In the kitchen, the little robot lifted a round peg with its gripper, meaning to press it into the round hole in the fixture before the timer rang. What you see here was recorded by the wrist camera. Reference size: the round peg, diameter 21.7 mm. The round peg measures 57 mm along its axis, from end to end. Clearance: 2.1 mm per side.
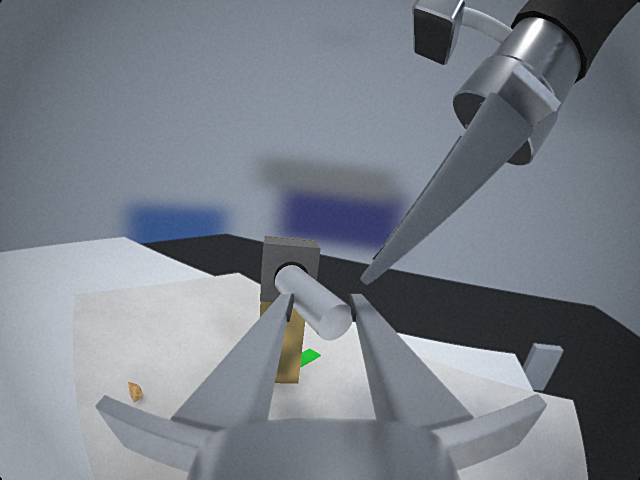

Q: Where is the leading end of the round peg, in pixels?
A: (289, 280)
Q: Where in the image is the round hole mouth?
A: (291, 278)
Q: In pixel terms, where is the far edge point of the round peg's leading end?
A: (291, 293)
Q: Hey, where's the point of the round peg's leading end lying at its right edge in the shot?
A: (303, 274)
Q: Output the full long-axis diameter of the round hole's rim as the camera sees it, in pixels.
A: 35 px
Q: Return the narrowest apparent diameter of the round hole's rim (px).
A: 33 px
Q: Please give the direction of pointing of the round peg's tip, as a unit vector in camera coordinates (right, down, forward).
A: [-0.51, -0.25, 0.82]
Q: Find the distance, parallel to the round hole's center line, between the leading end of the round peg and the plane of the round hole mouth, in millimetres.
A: 11.9 mm
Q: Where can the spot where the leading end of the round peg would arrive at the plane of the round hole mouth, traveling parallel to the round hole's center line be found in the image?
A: (288, 274)
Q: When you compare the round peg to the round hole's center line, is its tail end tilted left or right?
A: right
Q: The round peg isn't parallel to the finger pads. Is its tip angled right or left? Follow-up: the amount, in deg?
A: left, 31°
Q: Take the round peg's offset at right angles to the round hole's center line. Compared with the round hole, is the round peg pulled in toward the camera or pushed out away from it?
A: Pulled in
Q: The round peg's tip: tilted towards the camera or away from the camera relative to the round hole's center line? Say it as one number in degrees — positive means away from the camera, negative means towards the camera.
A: -10
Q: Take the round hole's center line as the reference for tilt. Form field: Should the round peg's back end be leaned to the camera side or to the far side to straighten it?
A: The back end should be leaned 10° to the camera side.
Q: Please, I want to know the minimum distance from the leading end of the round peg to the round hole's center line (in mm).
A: 3.8 mm
